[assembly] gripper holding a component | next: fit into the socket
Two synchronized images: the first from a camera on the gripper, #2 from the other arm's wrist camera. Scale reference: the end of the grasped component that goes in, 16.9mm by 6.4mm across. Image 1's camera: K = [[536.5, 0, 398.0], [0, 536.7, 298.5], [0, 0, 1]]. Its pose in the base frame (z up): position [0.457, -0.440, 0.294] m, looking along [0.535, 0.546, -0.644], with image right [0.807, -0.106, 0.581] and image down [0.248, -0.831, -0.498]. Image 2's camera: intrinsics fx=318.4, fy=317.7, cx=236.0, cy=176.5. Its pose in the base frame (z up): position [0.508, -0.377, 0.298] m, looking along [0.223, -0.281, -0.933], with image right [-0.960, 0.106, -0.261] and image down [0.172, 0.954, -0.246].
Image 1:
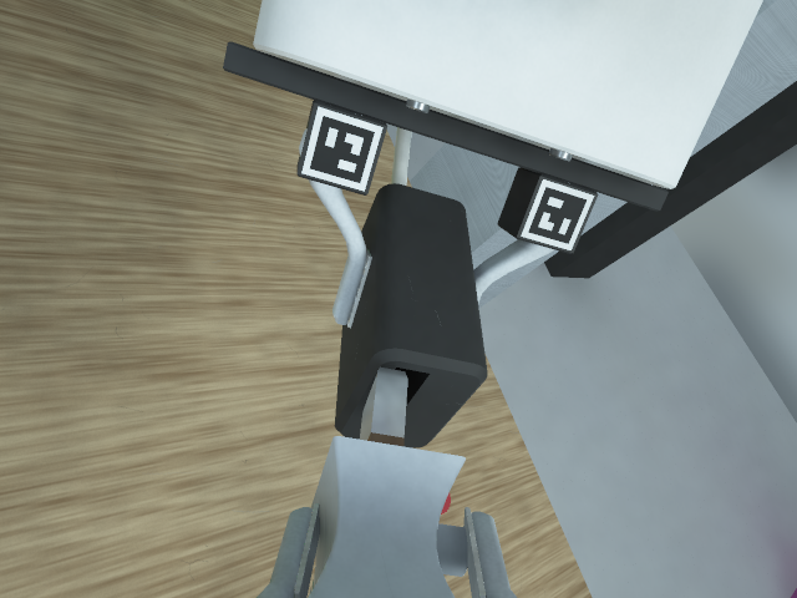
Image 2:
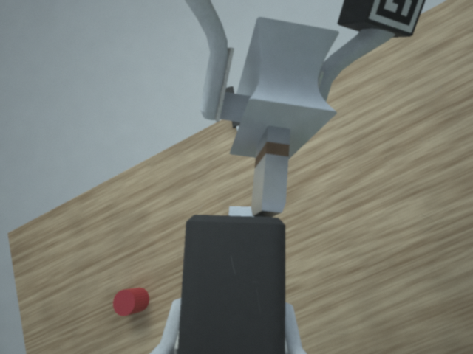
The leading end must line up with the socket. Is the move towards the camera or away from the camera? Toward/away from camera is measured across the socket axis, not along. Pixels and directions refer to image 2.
away

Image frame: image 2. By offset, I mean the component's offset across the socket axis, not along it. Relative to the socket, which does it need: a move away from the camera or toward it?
away

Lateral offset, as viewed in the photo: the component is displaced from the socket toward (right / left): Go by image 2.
Right

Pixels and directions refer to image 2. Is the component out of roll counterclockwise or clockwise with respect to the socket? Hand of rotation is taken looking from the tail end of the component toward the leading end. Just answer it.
counterclockwise

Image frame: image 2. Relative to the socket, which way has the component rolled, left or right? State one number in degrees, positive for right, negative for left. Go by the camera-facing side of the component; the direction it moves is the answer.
6.6

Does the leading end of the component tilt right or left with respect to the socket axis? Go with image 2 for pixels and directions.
left

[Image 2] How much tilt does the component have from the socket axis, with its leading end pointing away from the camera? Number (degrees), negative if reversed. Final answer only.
-2.5

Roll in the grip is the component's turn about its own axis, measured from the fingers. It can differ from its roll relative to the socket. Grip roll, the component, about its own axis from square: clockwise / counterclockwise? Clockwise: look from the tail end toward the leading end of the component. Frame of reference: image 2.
clockwise
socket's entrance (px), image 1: (399,391)
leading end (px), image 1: (385,386)
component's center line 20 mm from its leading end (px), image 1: (376,475)
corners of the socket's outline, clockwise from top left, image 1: (396,367), (430,373), (401,412), (370,407)
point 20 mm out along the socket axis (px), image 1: (399,477)
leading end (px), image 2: (266,214)
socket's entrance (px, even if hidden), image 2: (250,219)
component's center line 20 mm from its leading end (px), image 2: (271,148)
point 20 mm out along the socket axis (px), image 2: (252,154)
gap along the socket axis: 1.3 mm
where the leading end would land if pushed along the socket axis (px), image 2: (266,219)
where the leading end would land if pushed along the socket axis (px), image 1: (385,381)

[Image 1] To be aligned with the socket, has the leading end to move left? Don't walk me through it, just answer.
no
